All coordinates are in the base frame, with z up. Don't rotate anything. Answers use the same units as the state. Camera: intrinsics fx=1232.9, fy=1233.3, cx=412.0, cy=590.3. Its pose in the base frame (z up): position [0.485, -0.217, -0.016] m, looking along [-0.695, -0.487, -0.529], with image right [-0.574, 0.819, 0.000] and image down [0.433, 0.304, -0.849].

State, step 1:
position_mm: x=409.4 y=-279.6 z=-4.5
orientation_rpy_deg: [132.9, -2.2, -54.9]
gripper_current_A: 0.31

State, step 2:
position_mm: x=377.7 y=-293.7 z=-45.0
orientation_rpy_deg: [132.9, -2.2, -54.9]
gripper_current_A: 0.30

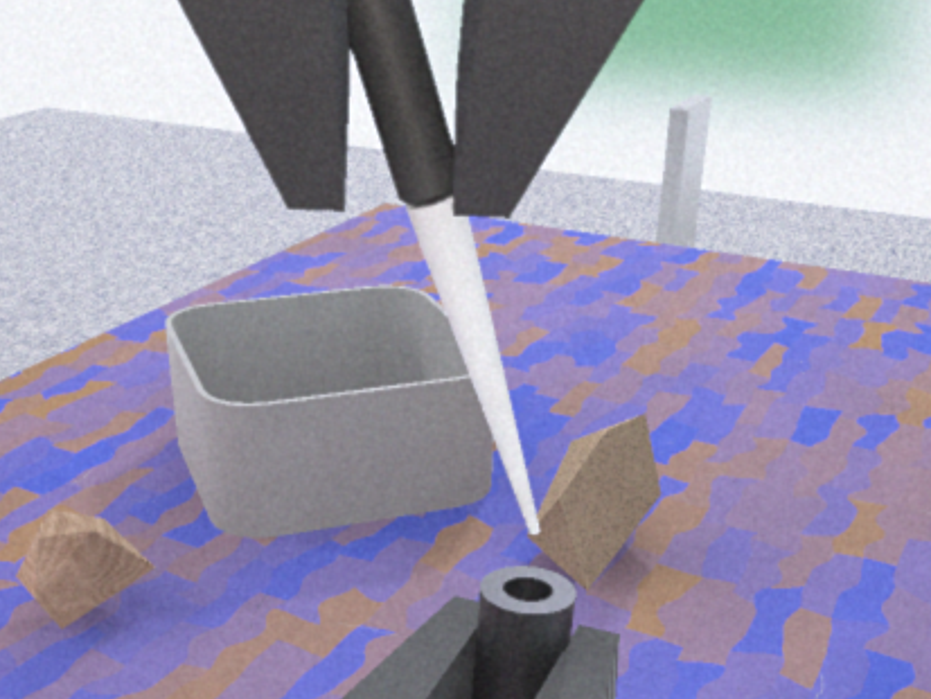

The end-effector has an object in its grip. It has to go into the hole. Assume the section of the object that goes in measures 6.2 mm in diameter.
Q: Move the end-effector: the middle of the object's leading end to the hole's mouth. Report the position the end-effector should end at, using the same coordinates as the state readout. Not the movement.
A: x=374.7 y=-295.8 z=-55.6
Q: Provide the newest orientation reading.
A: [132.9, -2.2, -54.9]
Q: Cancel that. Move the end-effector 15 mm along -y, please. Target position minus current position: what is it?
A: x=0.0 y=-15.0 z=0.0
